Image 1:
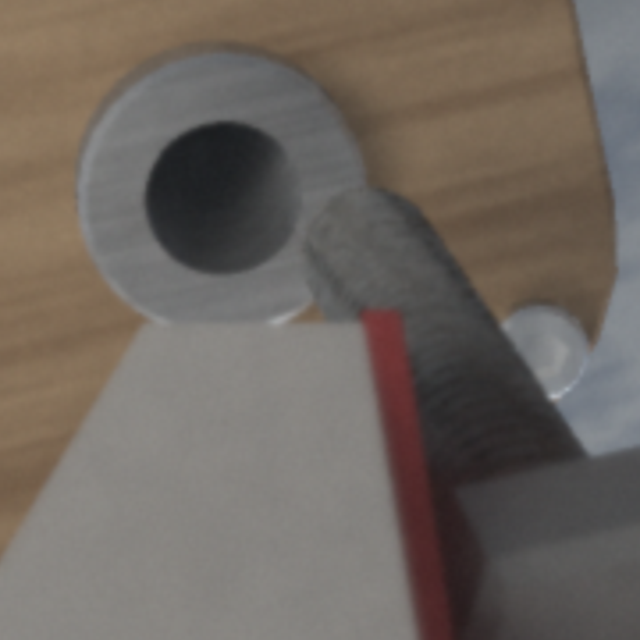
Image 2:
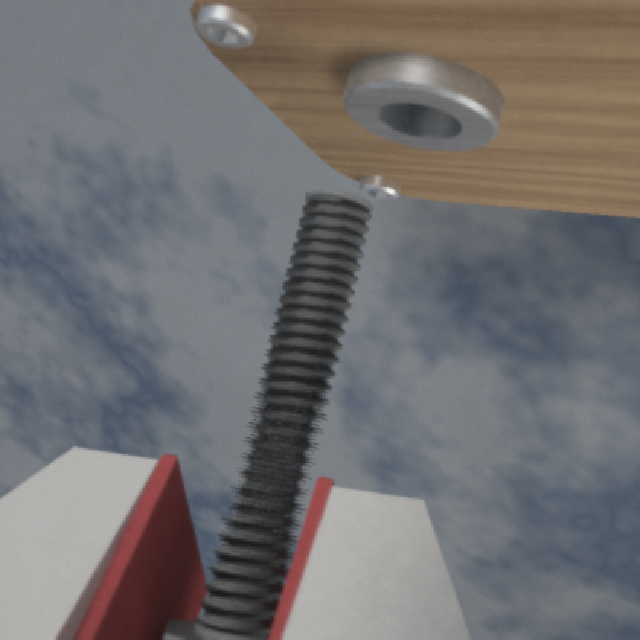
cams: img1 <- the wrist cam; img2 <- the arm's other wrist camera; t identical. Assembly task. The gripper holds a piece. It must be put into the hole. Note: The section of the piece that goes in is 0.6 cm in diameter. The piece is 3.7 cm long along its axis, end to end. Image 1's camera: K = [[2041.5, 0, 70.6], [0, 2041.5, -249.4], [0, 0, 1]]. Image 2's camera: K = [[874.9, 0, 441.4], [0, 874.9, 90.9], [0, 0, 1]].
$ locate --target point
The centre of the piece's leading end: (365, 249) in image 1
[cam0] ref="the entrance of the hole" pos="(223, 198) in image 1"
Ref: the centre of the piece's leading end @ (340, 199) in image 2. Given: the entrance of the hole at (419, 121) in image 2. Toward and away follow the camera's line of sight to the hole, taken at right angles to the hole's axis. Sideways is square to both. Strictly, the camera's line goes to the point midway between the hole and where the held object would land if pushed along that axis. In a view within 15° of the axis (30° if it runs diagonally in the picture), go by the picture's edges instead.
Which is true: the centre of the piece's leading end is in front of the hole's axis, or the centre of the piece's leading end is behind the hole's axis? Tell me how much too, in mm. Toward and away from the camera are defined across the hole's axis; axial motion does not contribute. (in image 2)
Behind, 1 mm
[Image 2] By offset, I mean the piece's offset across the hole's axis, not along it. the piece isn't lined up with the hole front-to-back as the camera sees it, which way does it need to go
forward, toward the camera
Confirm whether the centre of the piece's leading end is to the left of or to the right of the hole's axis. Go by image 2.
Left
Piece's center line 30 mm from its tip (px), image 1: (560, 589)
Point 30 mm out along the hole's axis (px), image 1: (331, 476)
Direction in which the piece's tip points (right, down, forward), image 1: [-0.04, -0.09, 1.00]
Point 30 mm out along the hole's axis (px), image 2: (341, 496)
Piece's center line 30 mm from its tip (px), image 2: (242, 605)
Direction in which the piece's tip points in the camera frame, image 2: [0.18, -0.89, 0.41]
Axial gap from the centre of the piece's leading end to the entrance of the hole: 8 mm
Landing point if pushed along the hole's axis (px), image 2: (361, 113)
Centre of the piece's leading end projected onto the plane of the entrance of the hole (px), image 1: (334, 194)
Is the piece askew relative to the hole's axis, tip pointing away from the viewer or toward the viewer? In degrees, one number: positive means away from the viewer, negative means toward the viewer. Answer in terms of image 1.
0.0
